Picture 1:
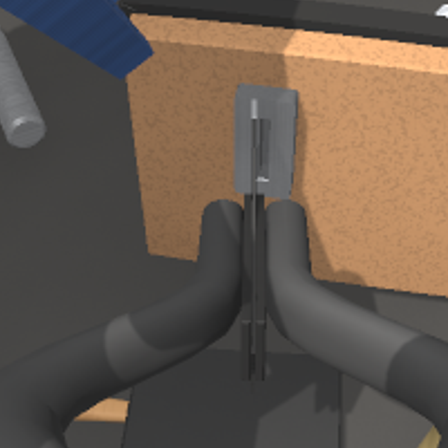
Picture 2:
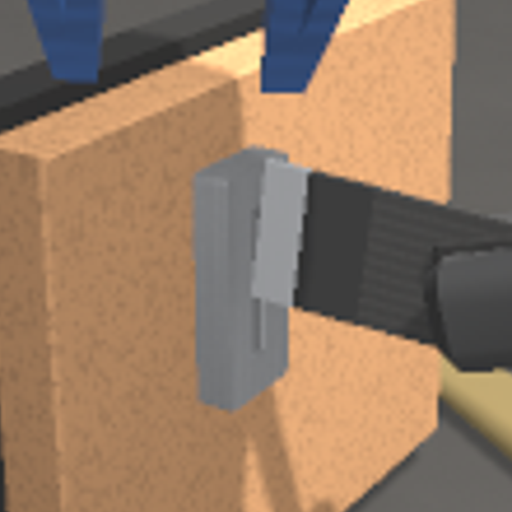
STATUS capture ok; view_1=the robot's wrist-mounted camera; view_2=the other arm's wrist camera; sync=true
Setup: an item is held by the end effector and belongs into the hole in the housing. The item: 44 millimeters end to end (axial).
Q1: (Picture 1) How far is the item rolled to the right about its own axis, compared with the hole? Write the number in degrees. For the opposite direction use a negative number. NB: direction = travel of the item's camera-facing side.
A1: 0
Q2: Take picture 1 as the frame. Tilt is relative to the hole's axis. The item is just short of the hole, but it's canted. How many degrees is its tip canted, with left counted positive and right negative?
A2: +11°
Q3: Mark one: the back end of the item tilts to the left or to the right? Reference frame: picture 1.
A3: right
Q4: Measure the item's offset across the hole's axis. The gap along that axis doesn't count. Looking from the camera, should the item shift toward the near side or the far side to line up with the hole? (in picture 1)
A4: Far side
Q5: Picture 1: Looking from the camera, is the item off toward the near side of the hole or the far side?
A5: Near side
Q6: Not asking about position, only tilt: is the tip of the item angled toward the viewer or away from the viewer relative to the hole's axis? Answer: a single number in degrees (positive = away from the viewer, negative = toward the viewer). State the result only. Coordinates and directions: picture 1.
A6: -5
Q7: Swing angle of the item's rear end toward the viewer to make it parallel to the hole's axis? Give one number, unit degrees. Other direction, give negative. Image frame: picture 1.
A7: 5
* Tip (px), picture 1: (254, 127)
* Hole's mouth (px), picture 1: (263, 150)
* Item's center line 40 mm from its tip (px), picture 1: (253, 347)
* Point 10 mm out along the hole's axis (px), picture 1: (253, 192)
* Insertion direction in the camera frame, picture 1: [0.22, -0.68, 0.70]
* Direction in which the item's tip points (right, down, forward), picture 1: [0.04, -0.77, 0.64]
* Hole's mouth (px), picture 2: (259, 282)
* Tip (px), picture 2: (259, 228)
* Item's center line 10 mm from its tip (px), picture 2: (366, 256)
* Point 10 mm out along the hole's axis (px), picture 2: (355, 306)
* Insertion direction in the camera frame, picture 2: [-0.80, -0.23, 0.55]
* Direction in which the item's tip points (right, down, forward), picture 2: [-0.89, -0.27, 0.37]
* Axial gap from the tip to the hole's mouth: 1 mm
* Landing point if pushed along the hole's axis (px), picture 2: (250, 226)
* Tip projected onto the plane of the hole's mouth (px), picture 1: (255, 123)
